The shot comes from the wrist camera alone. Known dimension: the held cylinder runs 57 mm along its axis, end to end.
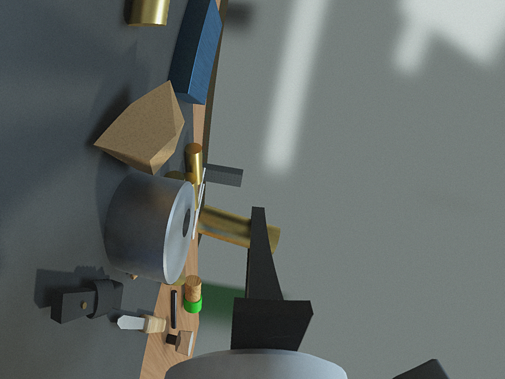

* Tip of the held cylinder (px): [201, 218]
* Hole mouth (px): [186, 222]
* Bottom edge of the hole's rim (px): [184, 237]
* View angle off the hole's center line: 78°
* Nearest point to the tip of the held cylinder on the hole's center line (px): [200, 225]
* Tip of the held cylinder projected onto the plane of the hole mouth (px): [188, 215]
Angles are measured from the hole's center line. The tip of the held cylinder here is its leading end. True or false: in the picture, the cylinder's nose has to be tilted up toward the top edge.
False
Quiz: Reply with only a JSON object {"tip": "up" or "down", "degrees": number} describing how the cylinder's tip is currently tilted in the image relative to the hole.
{"tip": "up", "degrees": 8}
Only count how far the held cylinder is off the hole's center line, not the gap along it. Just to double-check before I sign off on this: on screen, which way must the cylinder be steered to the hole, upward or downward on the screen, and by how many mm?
Downward, 5 mm
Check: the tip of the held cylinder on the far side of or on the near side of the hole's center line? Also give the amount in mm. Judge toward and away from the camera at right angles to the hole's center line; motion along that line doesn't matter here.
Can't tell exactly from this view: probably between 3 mm to the near side and 13 mm to the far side. I'd look again from closer, or from another side.
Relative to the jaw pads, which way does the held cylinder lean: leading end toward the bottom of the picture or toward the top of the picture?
Up
